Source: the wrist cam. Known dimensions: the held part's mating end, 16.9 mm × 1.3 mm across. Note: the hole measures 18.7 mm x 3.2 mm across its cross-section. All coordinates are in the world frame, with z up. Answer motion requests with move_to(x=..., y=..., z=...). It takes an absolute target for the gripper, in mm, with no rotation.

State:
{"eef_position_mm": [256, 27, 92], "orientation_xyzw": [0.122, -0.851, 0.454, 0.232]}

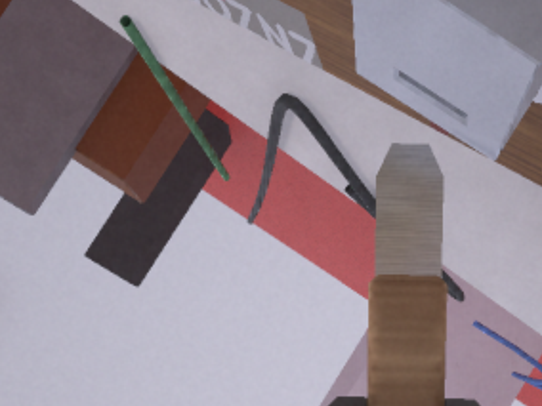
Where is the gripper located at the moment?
[256, 27, 92]
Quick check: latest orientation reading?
[0.122, -0.851, 0.454, 0.232]
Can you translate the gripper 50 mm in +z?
move_to(x=256, y=27, z=142)
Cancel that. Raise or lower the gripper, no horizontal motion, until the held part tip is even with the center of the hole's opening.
move_to(x=256, y=27, z=84)
